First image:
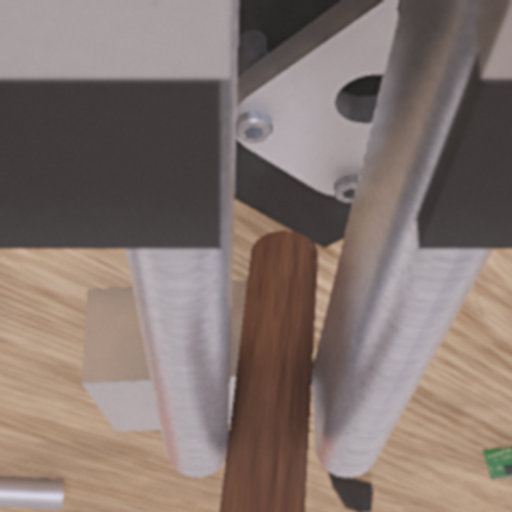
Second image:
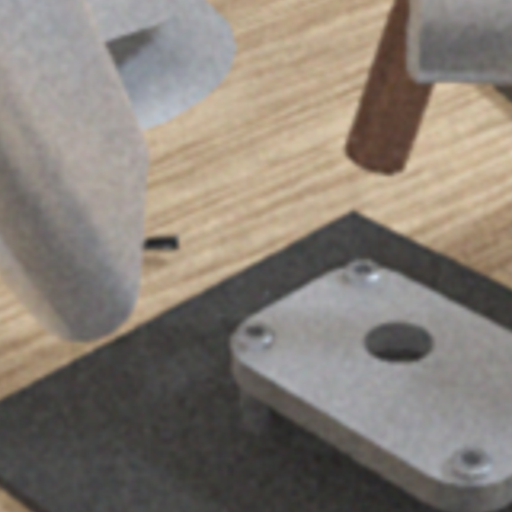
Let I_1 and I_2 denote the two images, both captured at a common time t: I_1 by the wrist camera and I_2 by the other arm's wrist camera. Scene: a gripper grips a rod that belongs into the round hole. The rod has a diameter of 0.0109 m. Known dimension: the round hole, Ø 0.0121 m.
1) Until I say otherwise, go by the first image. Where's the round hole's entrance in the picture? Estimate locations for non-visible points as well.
[371, 99]
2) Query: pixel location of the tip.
[284, 253]
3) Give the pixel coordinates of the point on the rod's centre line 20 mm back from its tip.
[276, 347]
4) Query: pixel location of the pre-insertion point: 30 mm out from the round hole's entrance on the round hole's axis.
[382, 258]
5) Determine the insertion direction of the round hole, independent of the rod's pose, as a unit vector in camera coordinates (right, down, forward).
[0.00, -0.94, 0.35]
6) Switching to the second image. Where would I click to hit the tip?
[373, 161]
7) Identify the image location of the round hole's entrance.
[398, 342]
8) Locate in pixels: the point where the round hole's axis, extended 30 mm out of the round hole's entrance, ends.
[403, 188]
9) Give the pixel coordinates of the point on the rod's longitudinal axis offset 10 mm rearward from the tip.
[391, 108]
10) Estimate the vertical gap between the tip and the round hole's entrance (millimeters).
26.5
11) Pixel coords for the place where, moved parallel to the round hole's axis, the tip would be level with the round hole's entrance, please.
[370, 292]
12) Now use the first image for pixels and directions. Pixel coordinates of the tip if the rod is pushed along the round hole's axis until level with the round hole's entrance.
[280, 118]
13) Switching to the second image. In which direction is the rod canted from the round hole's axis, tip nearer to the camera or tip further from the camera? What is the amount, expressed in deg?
7° nearer
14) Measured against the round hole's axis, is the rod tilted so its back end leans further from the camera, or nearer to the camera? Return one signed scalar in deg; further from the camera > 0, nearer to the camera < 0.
7
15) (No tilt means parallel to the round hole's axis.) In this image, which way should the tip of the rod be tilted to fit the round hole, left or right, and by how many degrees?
Right, 17 degrees
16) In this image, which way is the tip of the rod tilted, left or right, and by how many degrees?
Left, 17 degrees
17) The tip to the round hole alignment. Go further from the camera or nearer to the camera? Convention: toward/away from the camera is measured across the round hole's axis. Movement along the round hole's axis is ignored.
Nearer
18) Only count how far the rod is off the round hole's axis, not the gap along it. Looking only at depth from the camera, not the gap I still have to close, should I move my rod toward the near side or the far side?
Toward the near side.
